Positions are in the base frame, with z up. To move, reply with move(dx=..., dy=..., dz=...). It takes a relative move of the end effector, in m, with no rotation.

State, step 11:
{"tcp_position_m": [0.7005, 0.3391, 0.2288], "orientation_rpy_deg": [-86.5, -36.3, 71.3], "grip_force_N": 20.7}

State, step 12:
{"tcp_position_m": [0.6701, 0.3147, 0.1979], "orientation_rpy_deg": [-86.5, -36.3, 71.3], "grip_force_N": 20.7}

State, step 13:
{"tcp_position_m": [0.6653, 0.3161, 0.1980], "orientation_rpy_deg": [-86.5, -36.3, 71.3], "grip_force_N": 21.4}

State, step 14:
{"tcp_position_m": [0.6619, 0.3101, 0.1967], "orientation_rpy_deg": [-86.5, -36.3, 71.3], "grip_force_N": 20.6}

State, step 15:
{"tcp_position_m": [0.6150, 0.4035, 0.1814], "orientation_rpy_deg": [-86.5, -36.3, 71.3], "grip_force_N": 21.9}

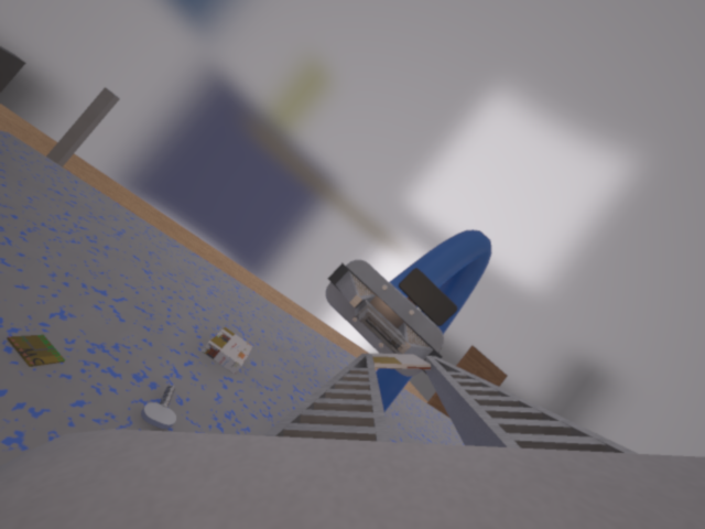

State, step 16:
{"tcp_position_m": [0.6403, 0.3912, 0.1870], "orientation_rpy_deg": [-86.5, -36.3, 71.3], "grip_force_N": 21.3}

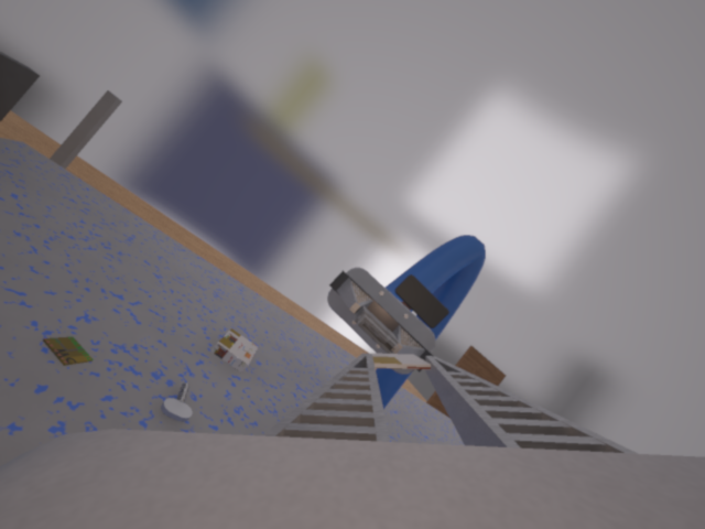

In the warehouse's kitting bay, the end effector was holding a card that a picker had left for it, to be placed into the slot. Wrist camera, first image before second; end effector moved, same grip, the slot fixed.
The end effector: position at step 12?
[0.6701, 0.3147, 0.1979]
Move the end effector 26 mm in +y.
move(dx=0.0000, dy=0.0260, dz=0.0000)
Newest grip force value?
21.3 N
